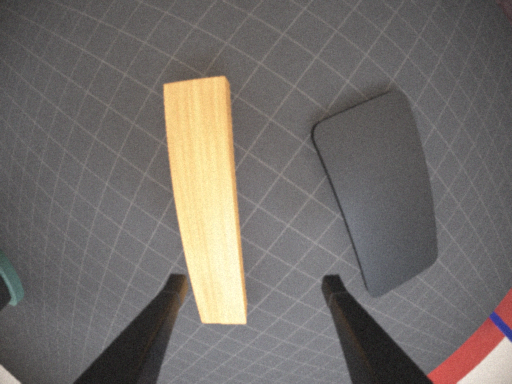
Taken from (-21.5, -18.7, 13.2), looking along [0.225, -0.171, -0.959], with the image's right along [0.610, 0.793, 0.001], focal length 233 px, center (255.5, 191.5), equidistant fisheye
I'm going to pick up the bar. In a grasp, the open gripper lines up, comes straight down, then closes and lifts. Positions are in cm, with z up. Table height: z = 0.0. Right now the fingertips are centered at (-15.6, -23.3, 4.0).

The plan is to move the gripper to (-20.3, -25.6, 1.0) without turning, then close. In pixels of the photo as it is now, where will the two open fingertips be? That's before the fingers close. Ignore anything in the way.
(127, 215) and (232, 218)

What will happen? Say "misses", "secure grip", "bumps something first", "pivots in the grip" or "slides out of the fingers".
bumps something first
